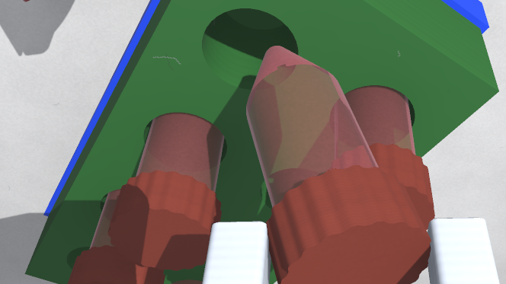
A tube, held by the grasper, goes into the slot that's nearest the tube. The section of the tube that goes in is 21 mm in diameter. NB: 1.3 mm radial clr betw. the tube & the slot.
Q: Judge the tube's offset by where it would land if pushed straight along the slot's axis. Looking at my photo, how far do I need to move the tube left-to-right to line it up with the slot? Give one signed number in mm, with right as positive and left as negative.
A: -6.1 mm
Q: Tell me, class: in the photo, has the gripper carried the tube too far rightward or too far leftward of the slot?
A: It has carried it too far rightward.
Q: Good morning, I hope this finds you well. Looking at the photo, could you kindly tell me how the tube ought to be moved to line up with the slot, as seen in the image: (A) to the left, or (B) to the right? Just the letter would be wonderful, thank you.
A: A
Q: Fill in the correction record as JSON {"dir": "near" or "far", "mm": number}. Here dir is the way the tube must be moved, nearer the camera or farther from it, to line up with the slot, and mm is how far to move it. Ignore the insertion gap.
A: {"dir": "far", "mm": 5.3}
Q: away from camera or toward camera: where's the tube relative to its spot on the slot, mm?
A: toward camera, 5.3 mm
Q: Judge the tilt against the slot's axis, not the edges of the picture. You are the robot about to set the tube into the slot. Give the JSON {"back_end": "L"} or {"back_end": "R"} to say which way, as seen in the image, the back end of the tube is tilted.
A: {"back_end": "R"}
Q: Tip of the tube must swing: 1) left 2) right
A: 2
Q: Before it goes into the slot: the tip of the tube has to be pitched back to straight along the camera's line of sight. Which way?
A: Toward the lens
